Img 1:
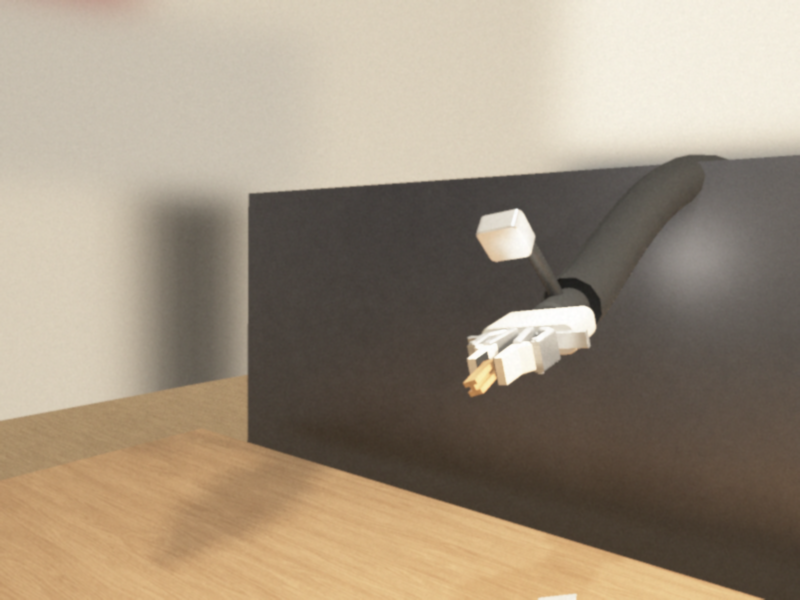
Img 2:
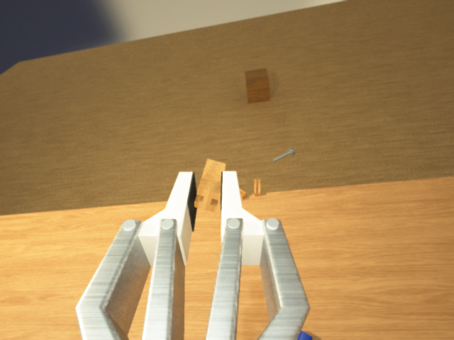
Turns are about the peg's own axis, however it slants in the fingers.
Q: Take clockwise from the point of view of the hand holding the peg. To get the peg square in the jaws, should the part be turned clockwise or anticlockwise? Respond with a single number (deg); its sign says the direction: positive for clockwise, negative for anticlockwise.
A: -16
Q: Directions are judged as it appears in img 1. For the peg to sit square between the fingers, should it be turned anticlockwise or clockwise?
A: Clockwise
